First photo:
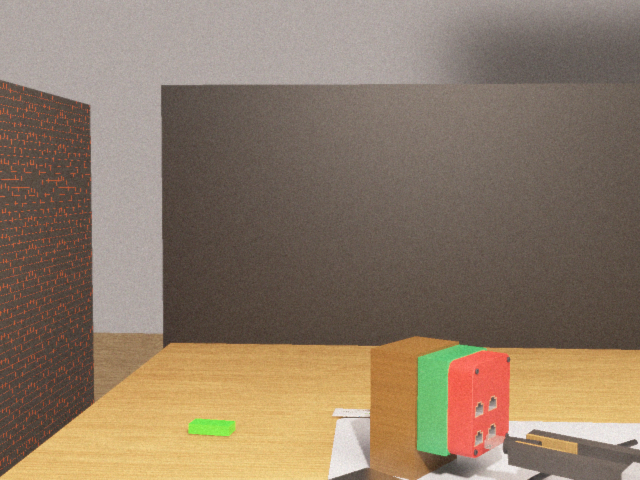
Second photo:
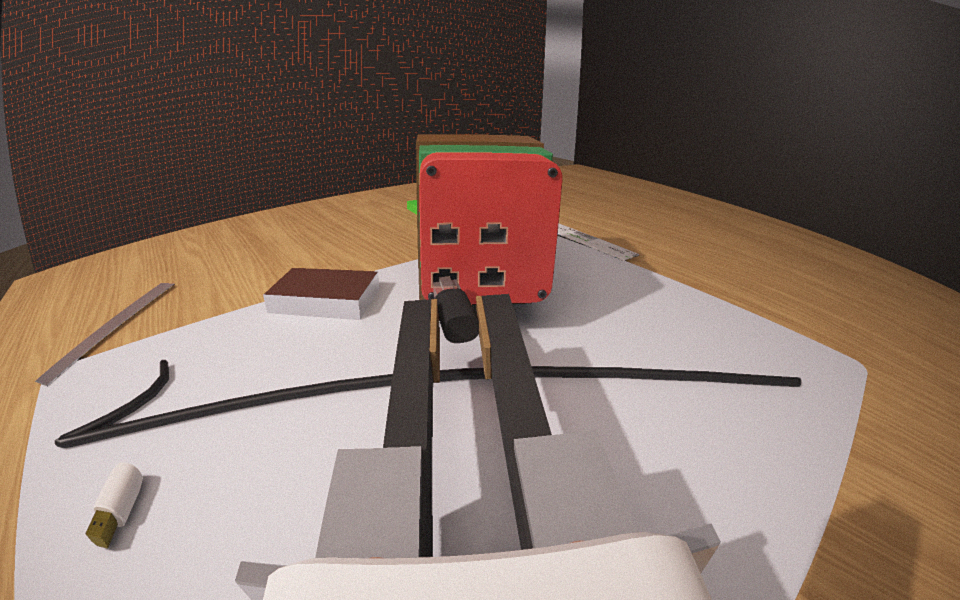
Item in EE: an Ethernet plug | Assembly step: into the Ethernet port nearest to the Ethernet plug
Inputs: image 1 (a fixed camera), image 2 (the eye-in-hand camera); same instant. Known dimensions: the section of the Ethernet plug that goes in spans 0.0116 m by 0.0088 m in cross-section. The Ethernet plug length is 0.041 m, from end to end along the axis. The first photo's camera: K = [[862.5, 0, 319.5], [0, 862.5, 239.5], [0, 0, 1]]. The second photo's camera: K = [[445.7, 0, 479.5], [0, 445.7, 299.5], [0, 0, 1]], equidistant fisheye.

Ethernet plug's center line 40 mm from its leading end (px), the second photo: (461, 328)
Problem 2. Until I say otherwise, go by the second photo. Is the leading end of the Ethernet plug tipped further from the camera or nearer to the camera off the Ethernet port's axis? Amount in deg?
Nearer, 0.7°
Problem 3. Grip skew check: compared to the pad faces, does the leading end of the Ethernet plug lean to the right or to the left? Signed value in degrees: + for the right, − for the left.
-9.1
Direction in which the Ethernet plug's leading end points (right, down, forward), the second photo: [-0.24, -0.44, 0.87]
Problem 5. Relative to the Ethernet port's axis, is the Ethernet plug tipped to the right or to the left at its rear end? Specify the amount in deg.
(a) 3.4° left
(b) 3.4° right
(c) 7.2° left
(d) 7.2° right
d
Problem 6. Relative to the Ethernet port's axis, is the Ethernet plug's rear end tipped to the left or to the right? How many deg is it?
Right, 7.2°
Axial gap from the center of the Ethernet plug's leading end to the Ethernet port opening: 6.8 mm
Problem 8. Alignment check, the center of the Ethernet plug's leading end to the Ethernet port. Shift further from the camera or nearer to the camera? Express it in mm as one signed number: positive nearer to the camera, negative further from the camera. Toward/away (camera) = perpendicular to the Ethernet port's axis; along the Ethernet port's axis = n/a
+0.8
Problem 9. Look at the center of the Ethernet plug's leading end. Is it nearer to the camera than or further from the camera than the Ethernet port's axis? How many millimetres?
Further, 0.8 mm
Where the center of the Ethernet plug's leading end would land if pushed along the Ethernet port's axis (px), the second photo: (444, 281)
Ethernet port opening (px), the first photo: (478, 439)
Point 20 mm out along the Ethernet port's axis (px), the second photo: (446, 297)
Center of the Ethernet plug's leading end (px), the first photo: (486, 441)
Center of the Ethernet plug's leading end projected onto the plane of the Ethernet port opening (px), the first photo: (478, 440)
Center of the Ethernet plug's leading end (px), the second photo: (445, 287)
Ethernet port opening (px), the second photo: (444, 279)
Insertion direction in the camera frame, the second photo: [-0.11, -0.45, 0.89]
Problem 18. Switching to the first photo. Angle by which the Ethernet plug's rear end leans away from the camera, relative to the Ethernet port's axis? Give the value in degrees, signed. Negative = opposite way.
+6.9
